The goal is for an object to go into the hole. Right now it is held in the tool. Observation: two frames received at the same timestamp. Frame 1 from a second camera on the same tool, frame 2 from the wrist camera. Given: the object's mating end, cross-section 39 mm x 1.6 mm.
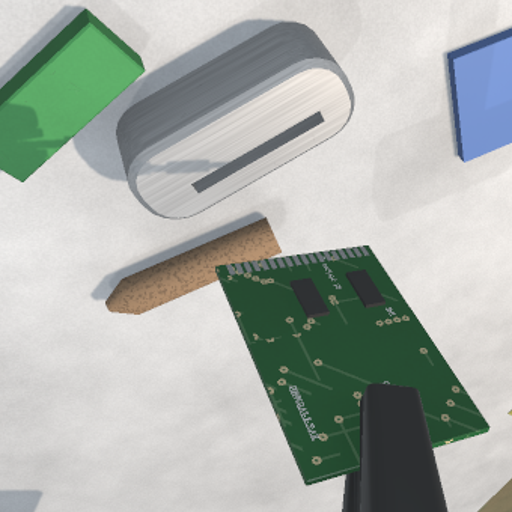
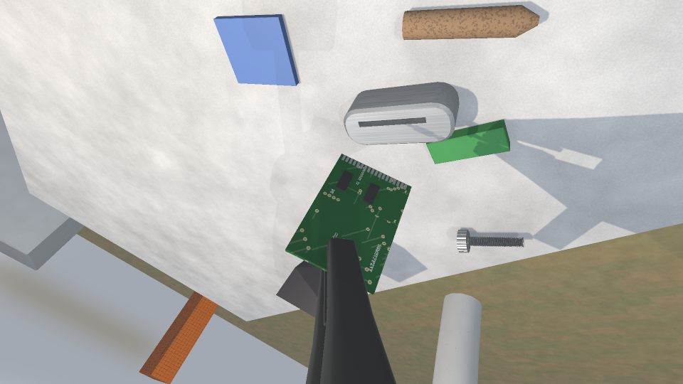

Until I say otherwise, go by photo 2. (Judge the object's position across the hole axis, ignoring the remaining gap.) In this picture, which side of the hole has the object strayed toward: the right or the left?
It has strayed toward the right.

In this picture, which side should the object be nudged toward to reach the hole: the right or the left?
It should be nudged toward the left.

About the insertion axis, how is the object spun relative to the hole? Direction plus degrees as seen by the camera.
CW 33°

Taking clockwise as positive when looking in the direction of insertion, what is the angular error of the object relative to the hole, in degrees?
33°

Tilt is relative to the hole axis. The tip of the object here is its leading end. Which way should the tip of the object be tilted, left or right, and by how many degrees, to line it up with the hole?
Left, 2 degrees

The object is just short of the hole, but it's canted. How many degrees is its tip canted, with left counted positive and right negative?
-2°

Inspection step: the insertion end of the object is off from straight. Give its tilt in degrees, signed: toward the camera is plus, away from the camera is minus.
2°

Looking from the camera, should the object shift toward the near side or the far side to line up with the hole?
Far side
